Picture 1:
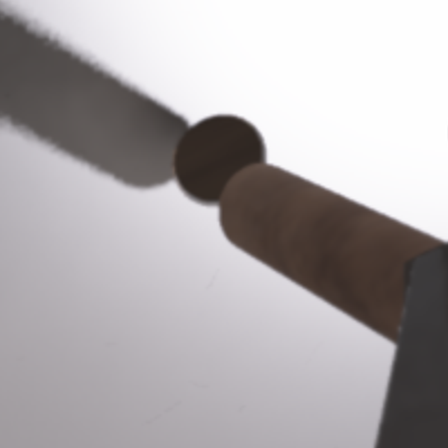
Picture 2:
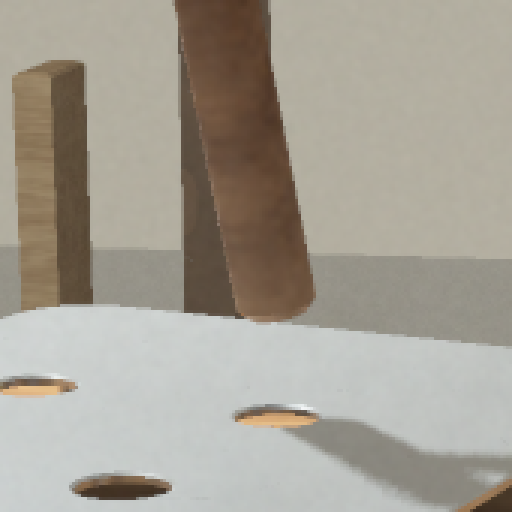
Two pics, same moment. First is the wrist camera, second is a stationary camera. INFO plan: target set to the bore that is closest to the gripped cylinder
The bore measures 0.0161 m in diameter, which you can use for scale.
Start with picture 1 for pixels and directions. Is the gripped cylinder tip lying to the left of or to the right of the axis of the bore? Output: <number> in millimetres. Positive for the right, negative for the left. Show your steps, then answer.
Tip at (254, 205), bore at (220, 160)
Gap along the axis ≈ 18.8 mm
Pushed straight in, it lands at (218, 162)
Its miss has a component of 2.0 px to the left
Scale that way ≈ 5.63 px/mm
Offset = 2.0 / 5.63 = 0.4 mm
Answer: -0.4
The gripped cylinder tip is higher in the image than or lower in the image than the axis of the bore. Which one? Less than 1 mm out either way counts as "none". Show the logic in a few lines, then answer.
Tip at (254, 205), bore at (220, 160)
Gap along the axis ≈ 18.8 mm
Pushed straight in, it lands at (218, 162)
Its miss has a component of 1.6 px toward the bottom of the picture
Scale that way ≈ 5.41 px/mm
Offset = 1.6 / 5.41 = 0.3 mm
Answer: none
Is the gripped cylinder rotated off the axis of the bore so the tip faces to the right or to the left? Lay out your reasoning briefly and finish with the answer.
Tip at (254, 205)
30 mm back along its center line: (349, 255)
If it were straight, that would be at (326, 289)
The difference has a component of 25.2 px to the right
At about 6.77 px/mm, that's 25.2 / 6.77 = 3.7 mm
Its tail end leans asin(3.7 / 30) = 7° that way, so its tip points to the left
Answer: Left
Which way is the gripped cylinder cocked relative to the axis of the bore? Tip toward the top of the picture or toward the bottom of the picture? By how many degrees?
Down, 8°
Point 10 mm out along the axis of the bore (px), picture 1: (239, 182)
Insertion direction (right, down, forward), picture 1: [-0.39, -0.45, 0.80]
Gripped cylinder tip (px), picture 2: (278, 313)
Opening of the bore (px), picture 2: (277, 415)
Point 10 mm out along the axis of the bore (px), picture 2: (276, 361)
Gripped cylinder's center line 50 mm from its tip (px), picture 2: (224, 39)
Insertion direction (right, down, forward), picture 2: [-0.01, 0.96, 0.27]
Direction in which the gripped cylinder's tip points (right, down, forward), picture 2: [0.17, 0.92, 0.34]
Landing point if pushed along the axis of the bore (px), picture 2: (280, 414)
